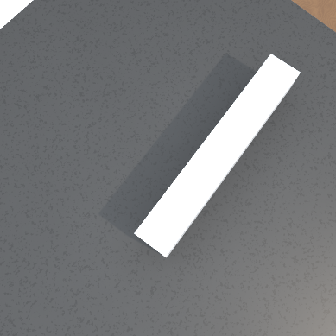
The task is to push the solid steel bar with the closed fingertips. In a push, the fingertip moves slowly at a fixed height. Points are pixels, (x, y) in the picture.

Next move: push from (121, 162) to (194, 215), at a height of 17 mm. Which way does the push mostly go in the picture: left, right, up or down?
right

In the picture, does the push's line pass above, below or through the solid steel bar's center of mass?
Below it

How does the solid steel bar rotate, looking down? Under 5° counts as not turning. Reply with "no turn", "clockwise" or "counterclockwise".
counterclockwise
